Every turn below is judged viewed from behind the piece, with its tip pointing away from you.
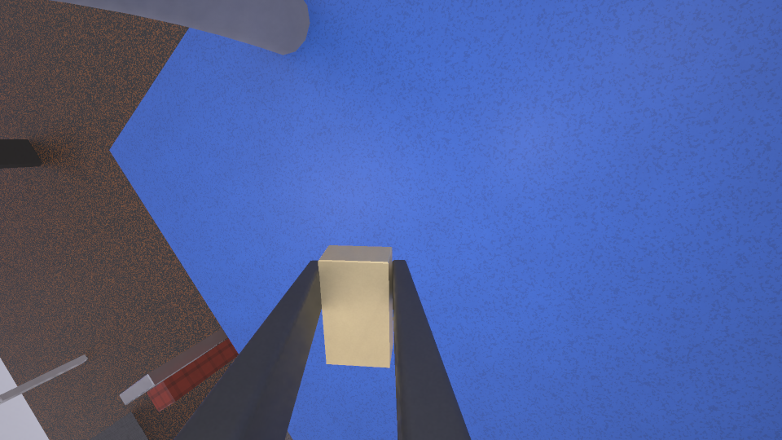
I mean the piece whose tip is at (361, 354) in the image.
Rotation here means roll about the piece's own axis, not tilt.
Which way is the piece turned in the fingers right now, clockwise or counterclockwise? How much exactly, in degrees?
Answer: Clockwise, 6.4°
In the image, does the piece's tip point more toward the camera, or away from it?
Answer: Away
